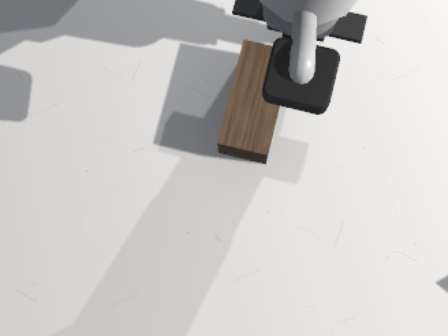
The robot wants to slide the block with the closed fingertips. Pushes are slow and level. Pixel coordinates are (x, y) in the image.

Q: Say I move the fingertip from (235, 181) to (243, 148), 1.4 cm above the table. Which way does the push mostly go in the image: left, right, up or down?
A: up

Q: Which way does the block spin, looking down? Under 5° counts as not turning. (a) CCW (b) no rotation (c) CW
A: b
